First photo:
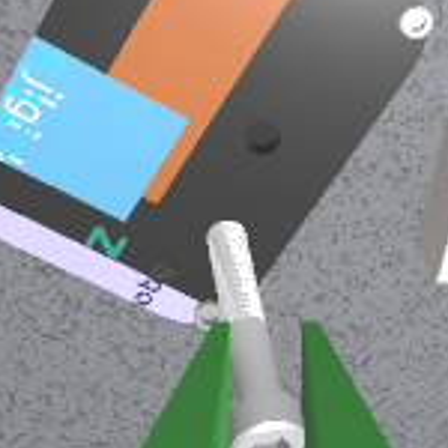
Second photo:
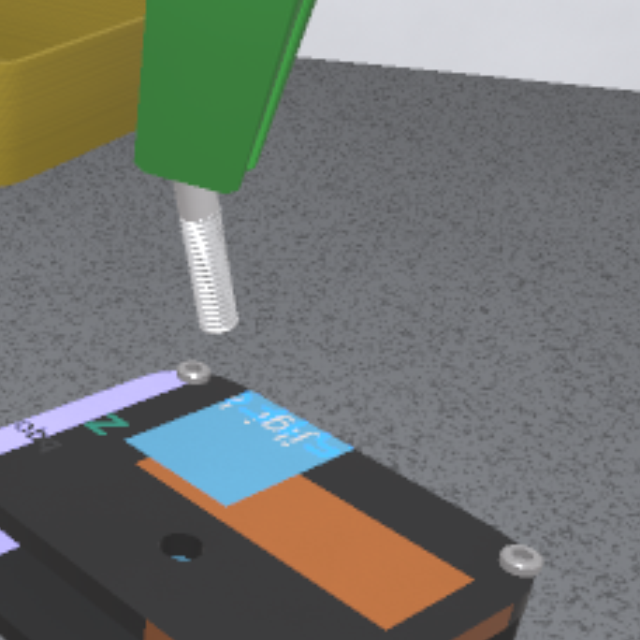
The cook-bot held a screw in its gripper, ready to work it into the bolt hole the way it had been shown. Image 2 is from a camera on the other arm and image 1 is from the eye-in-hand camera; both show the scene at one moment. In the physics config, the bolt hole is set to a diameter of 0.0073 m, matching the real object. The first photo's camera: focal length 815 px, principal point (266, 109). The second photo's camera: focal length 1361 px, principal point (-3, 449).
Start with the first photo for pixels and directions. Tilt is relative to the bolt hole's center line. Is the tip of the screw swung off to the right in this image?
No.
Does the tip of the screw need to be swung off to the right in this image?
Yes.
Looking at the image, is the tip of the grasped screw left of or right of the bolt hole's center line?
left
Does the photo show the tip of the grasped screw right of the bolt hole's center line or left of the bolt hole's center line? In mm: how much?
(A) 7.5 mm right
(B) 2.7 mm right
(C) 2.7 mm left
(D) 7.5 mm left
D
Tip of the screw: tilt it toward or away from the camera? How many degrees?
Away, 14.1°
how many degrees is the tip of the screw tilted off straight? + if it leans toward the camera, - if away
+14.1°
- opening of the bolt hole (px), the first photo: (262, 137)
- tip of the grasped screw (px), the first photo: (226, 233)
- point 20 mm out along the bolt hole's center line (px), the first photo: (268, 184)
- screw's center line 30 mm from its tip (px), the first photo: (260, 402)
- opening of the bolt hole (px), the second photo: (181, 546)
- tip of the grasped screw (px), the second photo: (219, 324)
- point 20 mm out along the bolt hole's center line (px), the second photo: (194, 440)
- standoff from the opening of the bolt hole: 36.6 mm
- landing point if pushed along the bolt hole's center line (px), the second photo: (193, 521)
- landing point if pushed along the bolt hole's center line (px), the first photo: (223, 138)
